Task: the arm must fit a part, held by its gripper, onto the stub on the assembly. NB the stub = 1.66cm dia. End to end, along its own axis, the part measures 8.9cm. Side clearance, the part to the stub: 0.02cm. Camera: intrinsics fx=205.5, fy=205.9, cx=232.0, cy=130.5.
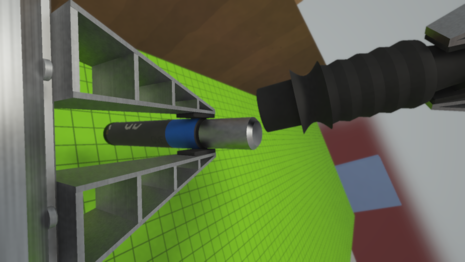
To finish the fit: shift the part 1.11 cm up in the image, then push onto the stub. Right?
No. That move goes the wrong way. Tilt the part's rear end 11° down in the image and 11° closer to the camera, pivoting on its leading end. Shift the part 1.11 cm down in the image. Then guide it straight on.
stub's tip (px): (257, 133)
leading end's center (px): (262, 110)
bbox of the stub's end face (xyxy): [252, 120, 262, 145]
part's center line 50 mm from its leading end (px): (380, 81)
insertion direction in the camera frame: [-0.86, 0.01, 0.50]
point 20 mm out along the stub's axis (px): (298, 133)
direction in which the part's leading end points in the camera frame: [-0.92, 0.21, 0.33]
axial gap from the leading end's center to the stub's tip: 0.30 cm
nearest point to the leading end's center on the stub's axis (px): (263, 133)
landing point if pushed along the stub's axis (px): (257, 111)
